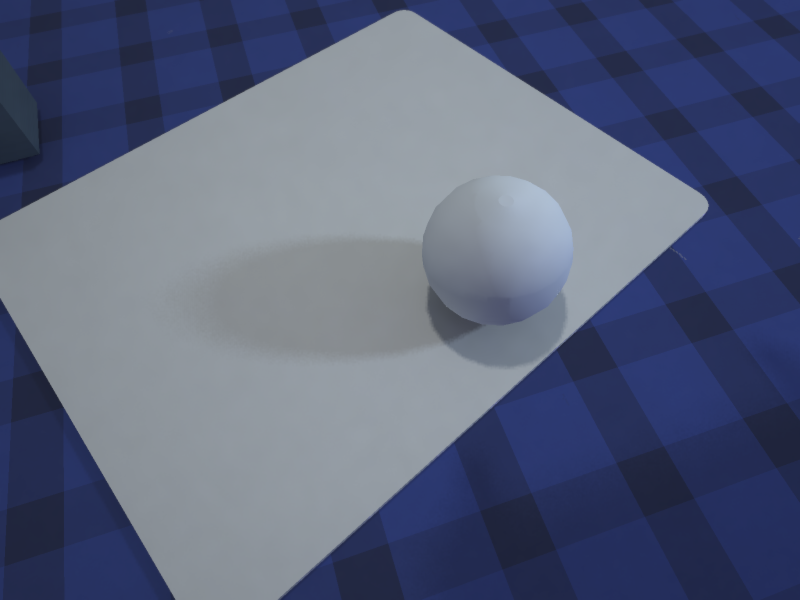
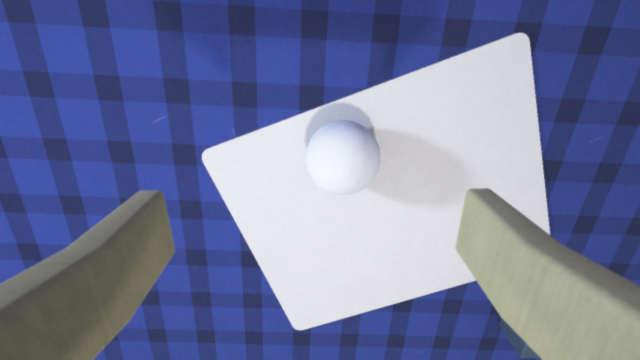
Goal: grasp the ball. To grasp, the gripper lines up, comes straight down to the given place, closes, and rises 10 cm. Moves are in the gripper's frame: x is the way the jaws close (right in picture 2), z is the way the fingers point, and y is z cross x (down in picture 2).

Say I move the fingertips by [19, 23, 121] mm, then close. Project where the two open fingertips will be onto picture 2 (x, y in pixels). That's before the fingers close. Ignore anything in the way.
[275, 160] and [411, 160]

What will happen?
It's held firmly, and lifts cleanly.
